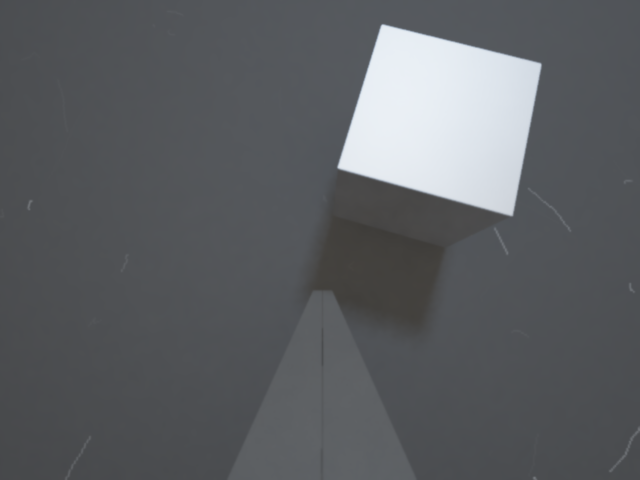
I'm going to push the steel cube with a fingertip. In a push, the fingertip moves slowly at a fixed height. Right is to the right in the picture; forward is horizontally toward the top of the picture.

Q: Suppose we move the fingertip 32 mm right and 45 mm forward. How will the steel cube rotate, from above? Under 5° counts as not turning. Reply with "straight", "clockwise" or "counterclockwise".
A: straight

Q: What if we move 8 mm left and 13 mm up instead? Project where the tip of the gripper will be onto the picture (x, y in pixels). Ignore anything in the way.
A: [302, 293]
